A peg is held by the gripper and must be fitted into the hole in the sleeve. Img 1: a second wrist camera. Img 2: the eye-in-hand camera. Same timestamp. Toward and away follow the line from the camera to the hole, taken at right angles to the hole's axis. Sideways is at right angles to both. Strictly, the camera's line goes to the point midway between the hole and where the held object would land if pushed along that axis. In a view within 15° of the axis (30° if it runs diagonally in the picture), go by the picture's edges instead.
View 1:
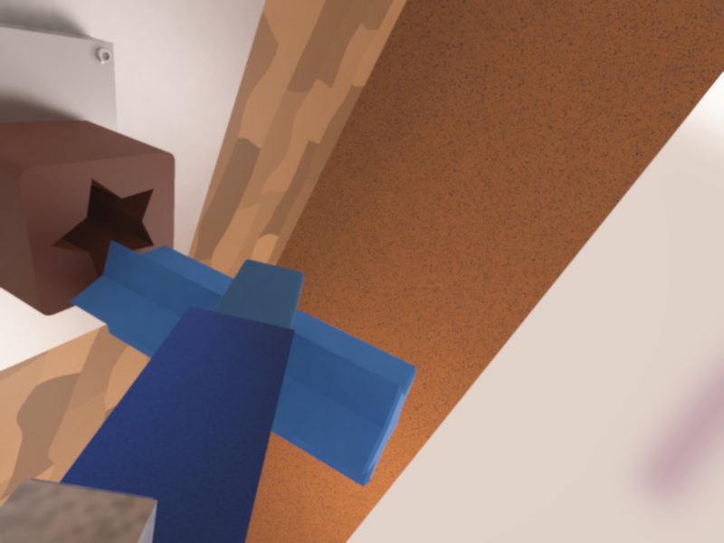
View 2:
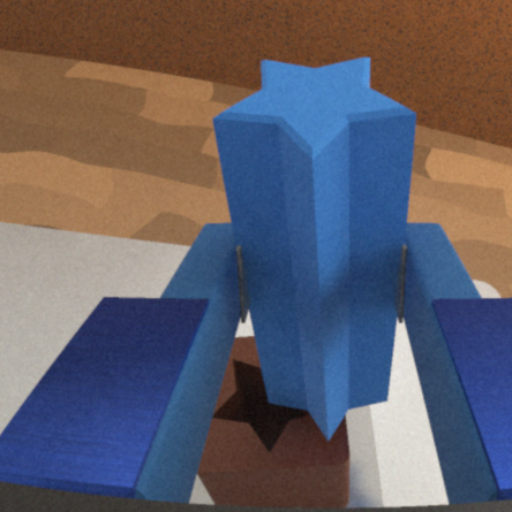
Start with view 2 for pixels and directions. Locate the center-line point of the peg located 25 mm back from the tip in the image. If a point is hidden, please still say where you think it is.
[326, 350]

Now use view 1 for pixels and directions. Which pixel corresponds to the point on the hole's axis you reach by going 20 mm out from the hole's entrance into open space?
[150, 246]

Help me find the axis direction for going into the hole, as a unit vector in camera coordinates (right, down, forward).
[-0.88, -0.37, 0.30]

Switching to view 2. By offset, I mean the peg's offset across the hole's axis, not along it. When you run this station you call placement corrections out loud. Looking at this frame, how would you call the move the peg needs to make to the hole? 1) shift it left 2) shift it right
1

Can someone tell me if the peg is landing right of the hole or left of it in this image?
It's landing right of it.

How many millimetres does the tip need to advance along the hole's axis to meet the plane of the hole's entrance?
4.9 mm

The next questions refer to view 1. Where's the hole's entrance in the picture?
[113, 228]

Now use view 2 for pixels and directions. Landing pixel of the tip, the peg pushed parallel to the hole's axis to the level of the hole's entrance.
[328, 394]

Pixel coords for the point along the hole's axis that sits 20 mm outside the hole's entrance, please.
[261, 370]

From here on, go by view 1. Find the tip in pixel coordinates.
[124, 282]

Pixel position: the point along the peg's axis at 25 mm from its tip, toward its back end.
[168, 306]

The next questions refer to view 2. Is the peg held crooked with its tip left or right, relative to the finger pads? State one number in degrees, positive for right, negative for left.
1

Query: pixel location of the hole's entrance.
[268, 397]

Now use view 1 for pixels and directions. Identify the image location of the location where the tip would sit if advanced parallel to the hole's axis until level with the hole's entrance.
[115, 278]

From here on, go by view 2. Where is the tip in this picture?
[328, 387]

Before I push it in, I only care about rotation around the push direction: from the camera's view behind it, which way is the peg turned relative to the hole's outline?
Clockwise

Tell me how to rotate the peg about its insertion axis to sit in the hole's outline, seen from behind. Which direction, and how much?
Counterclockwise, 5 degrees

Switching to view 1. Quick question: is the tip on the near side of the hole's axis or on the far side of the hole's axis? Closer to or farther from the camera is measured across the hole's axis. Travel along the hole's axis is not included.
far side

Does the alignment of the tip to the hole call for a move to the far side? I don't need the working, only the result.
no
